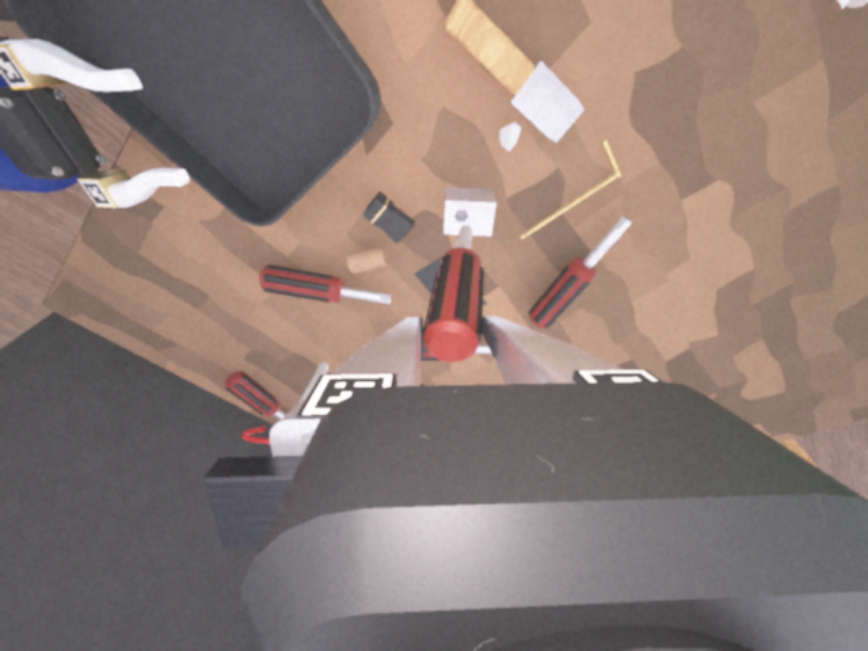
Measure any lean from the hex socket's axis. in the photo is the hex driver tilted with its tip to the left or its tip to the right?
right

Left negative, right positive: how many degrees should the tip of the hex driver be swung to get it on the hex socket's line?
-6.1°

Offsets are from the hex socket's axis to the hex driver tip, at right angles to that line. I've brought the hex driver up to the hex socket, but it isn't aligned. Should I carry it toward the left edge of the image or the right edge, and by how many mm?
The left edge, 2 mm

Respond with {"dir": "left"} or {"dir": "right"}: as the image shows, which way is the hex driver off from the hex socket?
{"dir": "right"}
